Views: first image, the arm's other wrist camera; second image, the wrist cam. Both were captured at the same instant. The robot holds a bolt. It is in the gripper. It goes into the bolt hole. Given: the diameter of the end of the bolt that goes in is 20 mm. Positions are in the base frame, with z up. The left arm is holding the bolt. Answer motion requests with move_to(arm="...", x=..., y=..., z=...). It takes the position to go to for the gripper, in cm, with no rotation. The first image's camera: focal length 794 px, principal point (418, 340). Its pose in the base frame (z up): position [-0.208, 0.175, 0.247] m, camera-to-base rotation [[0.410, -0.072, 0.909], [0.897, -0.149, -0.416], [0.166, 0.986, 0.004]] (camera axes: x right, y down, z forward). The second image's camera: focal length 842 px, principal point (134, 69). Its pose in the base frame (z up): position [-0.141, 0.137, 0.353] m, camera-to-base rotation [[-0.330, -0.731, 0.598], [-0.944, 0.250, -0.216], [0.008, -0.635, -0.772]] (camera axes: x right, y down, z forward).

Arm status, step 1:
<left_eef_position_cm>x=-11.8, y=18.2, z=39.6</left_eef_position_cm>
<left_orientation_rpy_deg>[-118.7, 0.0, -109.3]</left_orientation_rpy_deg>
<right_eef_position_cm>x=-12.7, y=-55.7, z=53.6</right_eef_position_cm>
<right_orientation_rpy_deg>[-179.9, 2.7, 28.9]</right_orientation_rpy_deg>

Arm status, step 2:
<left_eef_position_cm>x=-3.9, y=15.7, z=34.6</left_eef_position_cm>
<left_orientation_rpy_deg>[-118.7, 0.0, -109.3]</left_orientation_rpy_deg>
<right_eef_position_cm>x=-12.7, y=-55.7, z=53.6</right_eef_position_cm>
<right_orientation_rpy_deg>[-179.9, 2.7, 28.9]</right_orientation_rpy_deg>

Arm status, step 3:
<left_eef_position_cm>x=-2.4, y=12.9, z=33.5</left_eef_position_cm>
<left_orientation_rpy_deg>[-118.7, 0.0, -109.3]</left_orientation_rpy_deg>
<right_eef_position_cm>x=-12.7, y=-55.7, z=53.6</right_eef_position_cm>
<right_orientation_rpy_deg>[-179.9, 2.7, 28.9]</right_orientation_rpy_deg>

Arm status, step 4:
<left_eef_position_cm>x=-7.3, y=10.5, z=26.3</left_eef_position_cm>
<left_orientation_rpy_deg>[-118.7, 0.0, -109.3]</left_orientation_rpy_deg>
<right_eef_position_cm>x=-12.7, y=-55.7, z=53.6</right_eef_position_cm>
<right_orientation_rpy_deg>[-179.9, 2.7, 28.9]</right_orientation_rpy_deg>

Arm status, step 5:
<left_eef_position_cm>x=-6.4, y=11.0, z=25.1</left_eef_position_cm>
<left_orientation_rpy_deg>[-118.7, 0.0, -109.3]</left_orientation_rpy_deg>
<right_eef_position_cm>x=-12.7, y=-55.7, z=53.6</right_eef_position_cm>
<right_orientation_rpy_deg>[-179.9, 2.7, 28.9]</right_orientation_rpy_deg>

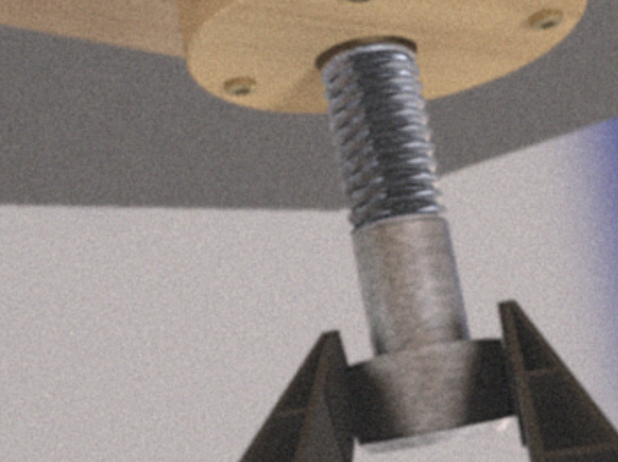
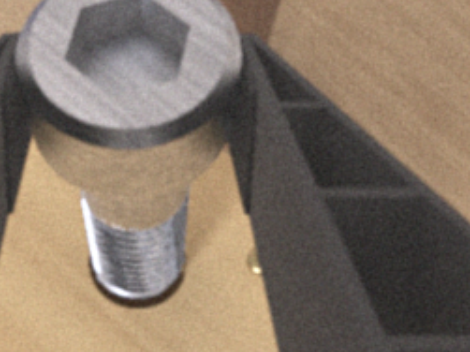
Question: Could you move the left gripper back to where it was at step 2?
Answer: move_to(arm="left", x=-3.9, y=15.7, z=34.6)
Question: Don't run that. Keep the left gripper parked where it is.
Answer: move_to(arm="left", x=-6.4, y=11.0, z=25.1)
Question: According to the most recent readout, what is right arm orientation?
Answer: [-179.9, 2.7, 28.9]
